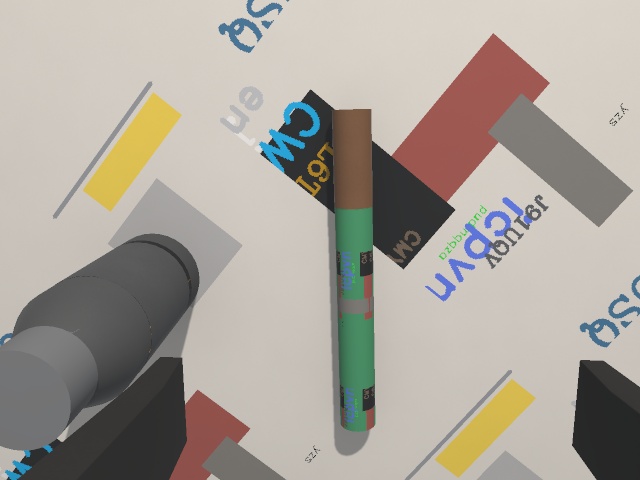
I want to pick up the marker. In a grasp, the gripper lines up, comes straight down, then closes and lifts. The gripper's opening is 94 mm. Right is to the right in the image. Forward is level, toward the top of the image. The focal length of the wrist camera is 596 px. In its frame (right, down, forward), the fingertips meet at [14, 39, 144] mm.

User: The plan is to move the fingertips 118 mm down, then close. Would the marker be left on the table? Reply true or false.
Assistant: false

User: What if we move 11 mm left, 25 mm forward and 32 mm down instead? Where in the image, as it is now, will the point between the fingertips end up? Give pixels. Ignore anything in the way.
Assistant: [334, 266]

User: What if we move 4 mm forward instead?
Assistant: [378, 386]

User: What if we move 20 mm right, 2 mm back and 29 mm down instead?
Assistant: [439, 361]
